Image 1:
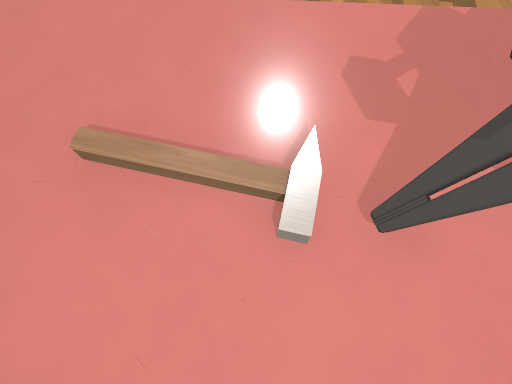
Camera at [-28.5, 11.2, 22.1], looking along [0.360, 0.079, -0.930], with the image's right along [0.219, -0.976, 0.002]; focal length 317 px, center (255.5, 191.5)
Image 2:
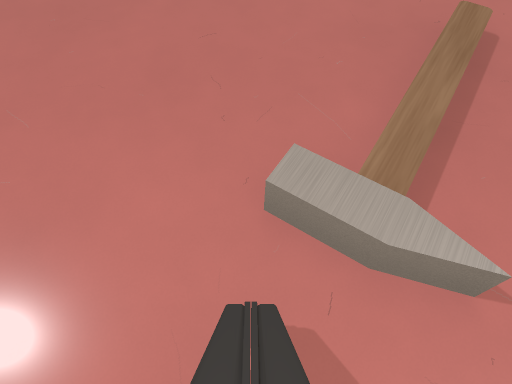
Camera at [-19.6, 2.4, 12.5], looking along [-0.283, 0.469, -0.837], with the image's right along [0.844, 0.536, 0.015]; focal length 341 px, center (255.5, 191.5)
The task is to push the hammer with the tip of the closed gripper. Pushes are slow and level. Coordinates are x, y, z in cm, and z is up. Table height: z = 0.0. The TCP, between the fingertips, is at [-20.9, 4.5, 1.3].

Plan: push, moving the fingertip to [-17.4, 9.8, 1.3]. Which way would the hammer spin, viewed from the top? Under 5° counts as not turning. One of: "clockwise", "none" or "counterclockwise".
counterclockwise

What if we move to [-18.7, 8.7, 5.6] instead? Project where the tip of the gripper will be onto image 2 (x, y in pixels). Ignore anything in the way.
[415, 179]
